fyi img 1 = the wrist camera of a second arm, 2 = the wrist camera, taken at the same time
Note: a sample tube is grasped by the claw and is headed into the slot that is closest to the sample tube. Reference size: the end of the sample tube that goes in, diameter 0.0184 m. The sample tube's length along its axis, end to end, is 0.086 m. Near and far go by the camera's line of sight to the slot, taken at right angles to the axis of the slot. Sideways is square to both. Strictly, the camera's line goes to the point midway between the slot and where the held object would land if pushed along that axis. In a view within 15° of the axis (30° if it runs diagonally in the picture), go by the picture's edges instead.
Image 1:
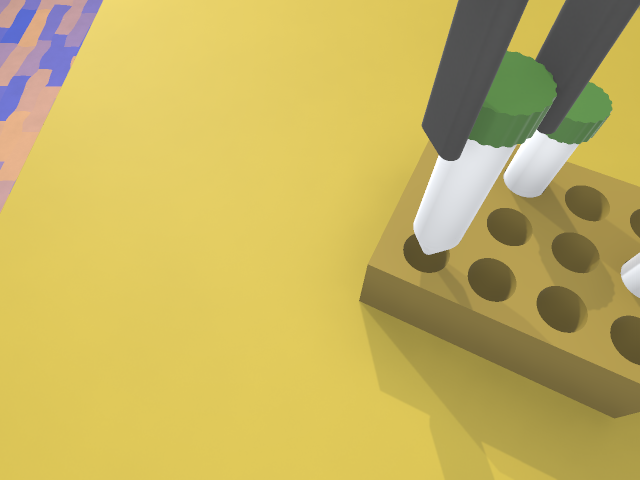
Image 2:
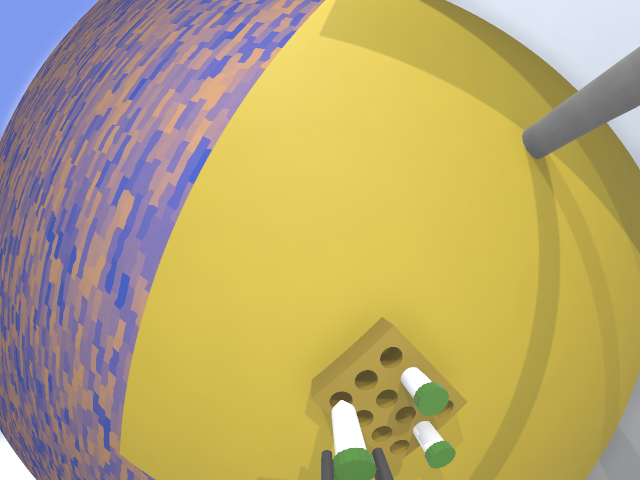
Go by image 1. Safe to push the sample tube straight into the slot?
Yes. It's lined up and straight, so push it straight in.
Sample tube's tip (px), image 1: (428, 249)
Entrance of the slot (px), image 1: (426, 251)
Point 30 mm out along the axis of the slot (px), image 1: (445, 211)
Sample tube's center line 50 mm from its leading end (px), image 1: (464, 173)
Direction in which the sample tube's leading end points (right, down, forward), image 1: [-0.01, 0.50, 0.87]
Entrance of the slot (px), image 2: (341, 401)
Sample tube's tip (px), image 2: (341, 402)
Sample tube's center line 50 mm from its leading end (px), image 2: (348, 437)
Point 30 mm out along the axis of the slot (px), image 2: (344, 420)
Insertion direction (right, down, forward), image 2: [0.01, 0.12, 0.99]
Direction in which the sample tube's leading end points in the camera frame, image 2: [0.00, 0.12, 0.99]
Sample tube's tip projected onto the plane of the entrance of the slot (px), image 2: (341, 401)
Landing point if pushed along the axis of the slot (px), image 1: (427, 251)

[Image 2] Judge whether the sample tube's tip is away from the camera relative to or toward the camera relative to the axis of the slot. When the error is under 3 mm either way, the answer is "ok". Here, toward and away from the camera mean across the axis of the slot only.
ok
